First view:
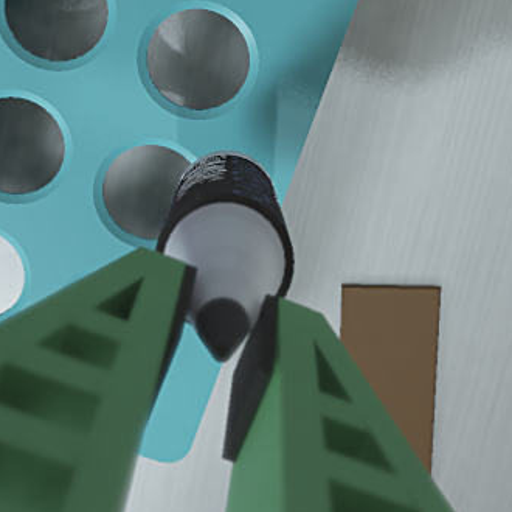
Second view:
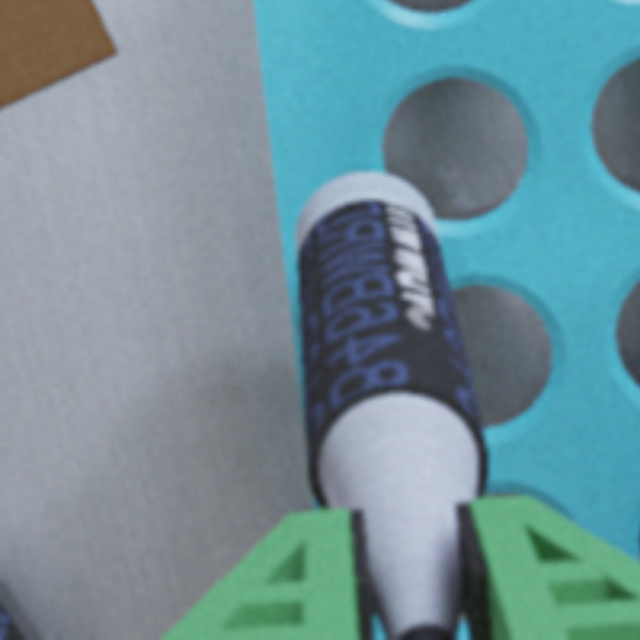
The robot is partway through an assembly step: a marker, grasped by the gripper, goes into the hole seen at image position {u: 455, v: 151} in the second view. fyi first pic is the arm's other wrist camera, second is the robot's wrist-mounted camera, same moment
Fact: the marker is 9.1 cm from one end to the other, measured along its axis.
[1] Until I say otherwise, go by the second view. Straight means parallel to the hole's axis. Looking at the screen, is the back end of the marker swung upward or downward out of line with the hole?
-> downward
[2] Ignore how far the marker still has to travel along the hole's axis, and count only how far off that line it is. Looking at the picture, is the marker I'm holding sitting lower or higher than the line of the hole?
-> lower
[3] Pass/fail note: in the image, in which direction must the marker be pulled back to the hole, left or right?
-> Right
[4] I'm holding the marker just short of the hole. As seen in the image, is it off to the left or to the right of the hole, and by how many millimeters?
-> To the left, 12 mm
